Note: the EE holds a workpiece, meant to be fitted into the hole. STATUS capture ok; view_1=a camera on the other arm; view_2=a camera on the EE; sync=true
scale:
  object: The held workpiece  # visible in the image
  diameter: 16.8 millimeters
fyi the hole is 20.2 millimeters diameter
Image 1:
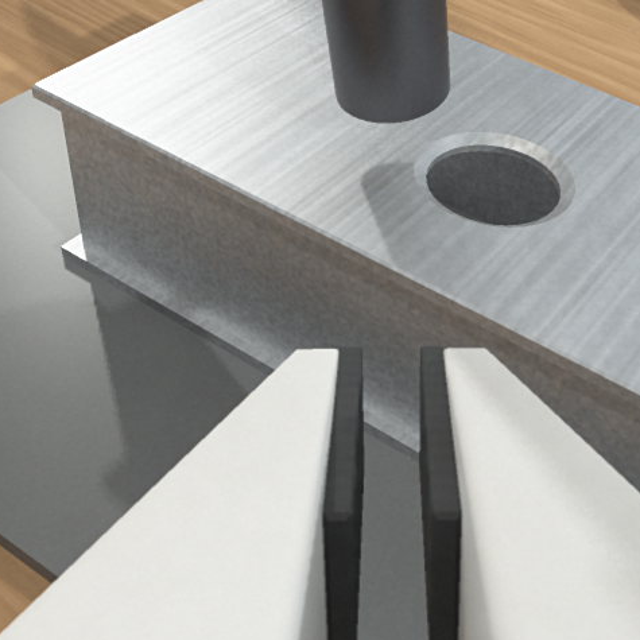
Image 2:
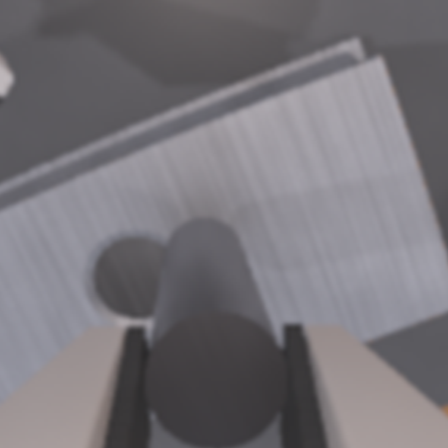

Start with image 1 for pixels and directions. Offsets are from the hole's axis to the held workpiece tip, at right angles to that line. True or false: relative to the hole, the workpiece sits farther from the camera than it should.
True
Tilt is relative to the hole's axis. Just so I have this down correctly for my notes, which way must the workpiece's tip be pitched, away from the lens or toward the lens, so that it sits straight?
Toward
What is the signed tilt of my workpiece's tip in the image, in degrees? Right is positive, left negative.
9°
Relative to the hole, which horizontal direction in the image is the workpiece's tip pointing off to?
Right
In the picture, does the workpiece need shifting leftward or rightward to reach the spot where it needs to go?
It needs shifting rightward.
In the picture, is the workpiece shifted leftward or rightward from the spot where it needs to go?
It's shifted leftward.
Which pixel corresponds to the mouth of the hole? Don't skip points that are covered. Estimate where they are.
[494, 176]
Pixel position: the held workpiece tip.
[392, 87]
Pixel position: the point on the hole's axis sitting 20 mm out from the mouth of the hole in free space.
[518, 52]
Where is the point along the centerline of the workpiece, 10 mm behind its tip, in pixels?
[386, 26]
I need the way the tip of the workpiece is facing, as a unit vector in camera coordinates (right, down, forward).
[0.08, 0.64, 0.77]
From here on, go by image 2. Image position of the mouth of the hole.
[136, 280]
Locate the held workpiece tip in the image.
[204, 257]
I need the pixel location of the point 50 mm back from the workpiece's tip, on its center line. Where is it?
[209, 310]
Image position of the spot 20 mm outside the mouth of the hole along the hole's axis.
[128, 317]
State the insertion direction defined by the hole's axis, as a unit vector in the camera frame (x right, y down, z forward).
[0.00, -0.43, 0.90]
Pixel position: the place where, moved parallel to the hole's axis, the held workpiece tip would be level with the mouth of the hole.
[204, 243]
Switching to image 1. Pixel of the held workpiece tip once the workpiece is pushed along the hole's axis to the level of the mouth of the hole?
[387, 139]
